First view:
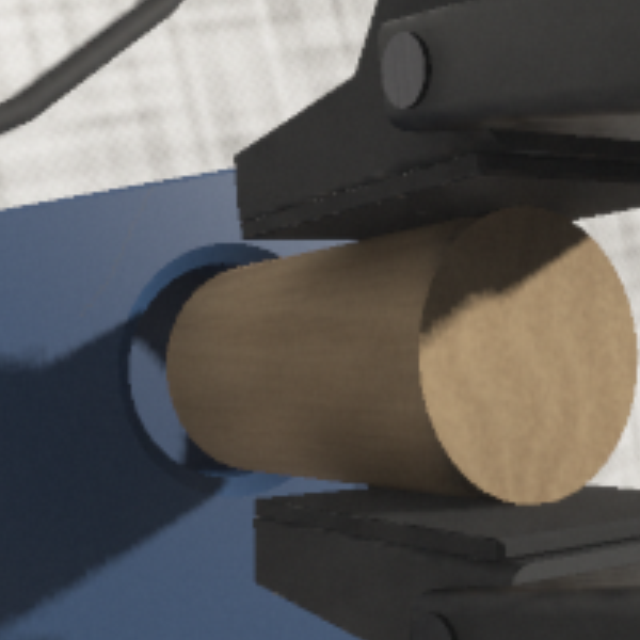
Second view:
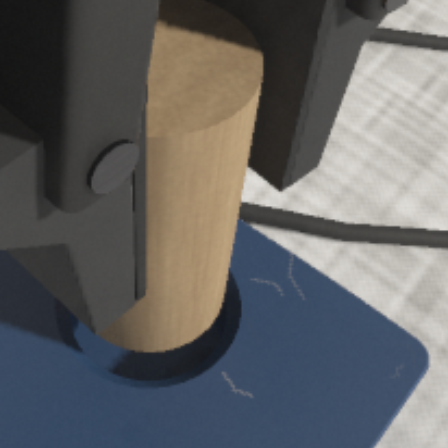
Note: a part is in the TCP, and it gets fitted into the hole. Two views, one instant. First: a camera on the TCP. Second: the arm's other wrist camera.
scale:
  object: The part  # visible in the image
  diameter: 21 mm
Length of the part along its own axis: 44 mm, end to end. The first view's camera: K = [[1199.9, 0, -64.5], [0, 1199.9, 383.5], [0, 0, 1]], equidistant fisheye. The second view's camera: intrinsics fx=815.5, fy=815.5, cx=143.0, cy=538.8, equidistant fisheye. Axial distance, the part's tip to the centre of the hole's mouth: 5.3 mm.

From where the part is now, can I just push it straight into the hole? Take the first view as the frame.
Yes. It's lined up and straight, so slide it straight in.
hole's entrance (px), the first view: (236, 369)
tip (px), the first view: (259, 368)
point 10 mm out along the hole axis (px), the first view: (281, 367)
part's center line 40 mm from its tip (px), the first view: (504, 356)
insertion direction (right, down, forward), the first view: [-0.21, 0.01, 0.98]
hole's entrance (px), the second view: (148, 303)
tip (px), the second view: (149, 285)
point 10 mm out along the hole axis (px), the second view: (149, 267)
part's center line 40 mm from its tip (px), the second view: (151, 83)
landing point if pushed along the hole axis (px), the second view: (148, 303)
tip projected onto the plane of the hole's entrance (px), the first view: (236, 369)
